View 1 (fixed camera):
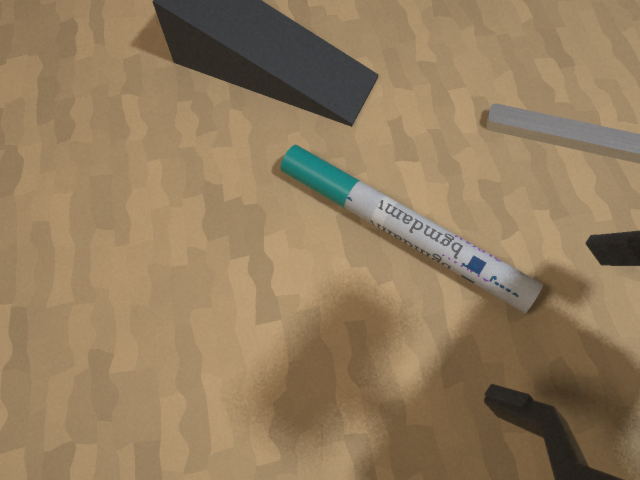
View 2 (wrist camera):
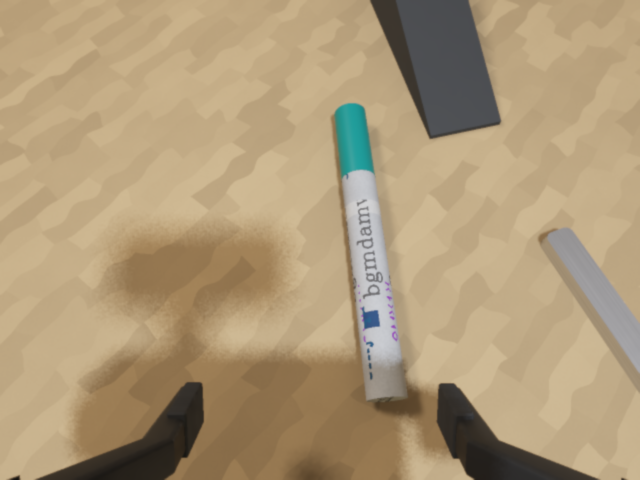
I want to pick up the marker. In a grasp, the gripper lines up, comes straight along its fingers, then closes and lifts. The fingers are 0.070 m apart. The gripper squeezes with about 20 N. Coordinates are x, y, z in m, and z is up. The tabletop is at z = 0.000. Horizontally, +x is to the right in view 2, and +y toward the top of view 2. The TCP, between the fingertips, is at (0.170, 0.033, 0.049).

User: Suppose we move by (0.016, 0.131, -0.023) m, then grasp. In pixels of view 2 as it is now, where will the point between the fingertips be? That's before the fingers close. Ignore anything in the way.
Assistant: (355, 111)

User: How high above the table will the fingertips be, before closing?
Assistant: 0.026 m

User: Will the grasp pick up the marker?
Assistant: No.

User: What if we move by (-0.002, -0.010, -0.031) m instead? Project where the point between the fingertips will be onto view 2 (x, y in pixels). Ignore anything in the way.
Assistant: (314, 442)

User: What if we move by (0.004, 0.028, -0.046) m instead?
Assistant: (329, 343)

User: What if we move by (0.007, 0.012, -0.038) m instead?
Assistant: (338, 380)

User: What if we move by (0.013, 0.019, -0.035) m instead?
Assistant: (354, 361)

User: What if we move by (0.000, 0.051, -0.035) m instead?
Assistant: (320, 281)

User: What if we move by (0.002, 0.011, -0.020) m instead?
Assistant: (325, 377)

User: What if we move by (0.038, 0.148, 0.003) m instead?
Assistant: (408, 39)
